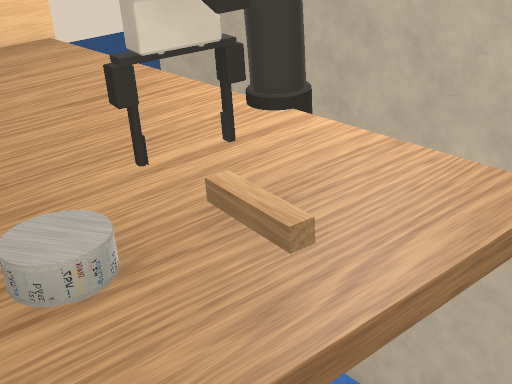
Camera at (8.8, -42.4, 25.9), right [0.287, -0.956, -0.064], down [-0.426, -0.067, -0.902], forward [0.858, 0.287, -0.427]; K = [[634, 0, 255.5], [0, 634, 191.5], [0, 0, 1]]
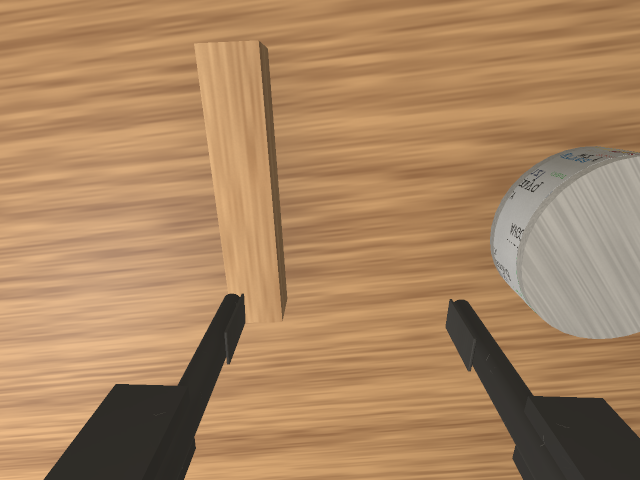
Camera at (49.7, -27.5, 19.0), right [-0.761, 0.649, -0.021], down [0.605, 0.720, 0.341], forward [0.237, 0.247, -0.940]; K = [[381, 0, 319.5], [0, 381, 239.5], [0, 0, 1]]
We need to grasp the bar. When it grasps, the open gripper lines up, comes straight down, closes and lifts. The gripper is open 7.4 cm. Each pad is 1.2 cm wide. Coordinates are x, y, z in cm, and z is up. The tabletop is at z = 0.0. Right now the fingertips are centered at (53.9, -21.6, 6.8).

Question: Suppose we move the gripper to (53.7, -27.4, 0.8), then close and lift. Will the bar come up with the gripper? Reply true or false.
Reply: true

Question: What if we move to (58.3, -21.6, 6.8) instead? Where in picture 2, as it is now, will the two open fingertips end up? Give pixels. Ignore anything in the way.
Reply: (164, 371) and (351, 376)

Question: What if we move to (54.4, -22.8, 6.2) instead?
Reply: (216, 286) and (413, 291)

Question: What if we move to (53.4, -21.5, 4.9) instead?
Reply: (263, 279) and (444, 283)
